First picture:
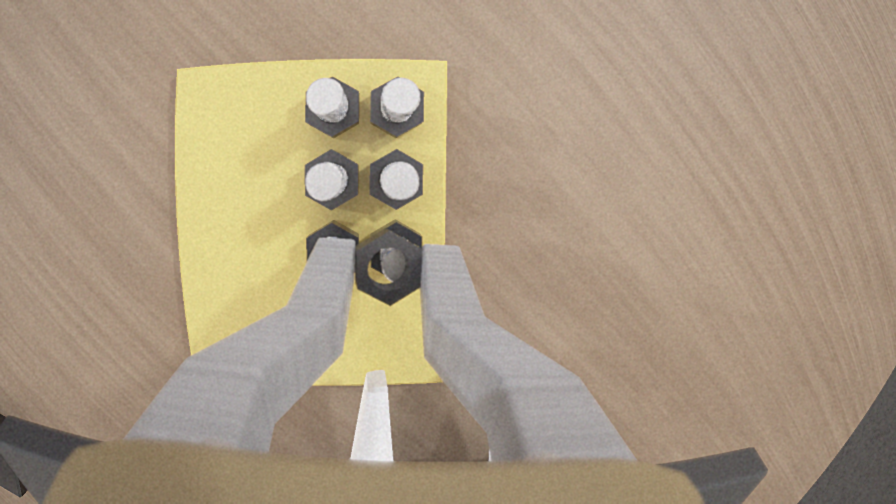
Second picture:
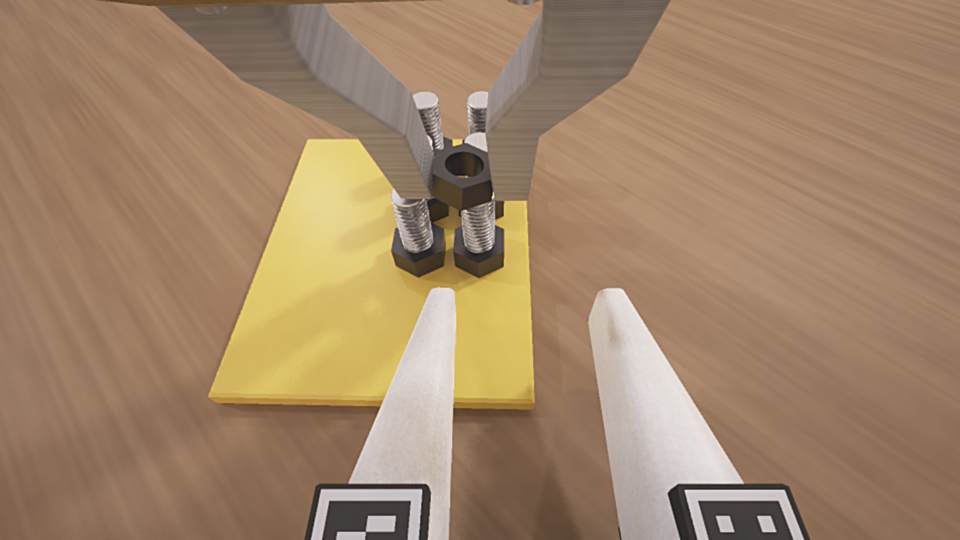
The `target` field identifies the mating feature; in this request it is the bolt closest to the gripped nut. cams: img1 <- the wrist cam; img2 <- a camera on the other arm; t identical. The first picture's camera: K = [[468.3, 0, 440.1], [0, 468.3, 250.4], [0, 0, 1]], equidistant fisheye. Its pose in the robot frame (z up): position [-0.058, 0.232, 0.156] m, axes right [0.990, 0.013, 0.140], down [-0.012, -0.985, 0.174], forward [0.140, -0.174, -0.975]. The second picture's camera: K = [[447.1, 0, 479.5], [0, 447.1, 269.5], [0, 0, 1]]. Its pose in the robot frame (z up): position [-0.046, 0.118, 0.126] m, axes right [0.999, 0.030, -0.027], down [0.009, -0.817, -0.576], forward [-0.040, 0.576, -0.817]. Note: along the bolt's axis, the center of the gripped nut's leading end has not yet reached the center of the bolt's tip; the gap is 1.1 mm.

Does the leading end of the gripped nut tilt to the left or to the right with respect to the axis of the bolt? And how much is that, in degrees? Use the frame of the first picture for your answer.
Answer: left, 5.8°

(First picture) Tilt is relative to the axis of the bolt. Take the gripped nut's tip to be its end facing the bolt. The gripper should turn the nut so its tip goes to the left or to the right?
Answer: So the tip goes to the right.

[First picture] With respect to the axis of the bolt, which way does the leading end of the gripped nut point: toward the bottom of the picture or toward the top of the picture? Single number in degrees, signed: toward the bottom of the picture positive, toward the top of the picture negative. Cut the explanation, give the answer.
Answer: 2.0

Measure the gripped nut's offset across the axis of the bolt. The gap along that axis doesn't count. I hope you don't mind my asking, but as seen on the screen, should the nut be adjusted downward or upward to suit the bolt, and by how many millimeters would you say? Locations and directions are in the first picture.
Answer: Downward, 1 mm

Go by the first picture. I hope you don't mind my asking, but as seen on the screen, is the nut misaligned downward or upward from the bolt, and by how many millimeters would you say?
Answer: Upward, 1 mm
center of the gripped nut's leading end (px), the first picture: (385, 263)
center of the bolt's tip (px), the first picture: (400, 265)
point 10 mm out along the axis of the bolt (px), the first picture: (402, 274)
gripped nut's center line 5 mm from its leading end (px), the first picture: (387, 266)
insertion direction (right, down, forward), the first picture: [-0.14, -0.17, 0.97]
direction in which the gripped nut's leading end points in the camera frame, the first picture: [-0.24, -0.14, 0.96]
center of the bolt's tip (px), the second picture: (477, 193)
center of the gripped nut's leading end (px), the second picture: (463, 188)
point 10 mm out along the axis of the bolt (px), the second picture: (475, 166)
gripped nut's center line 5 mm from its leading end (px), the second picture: (463, 174)
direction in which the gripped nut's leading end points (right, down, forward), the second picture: [-0.07, 0.60, 0.79]
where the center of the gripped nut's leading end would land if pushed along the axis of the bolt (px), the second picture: (463, 191)
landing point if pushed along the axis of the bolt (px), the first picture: (385, 262)

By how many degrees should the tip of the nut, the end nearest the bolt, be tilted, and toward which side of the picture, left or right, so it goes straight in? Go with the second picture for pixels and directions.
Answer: 5.9° to the right

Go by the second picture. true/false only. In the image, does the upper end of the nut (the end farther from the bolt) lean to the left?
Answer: false
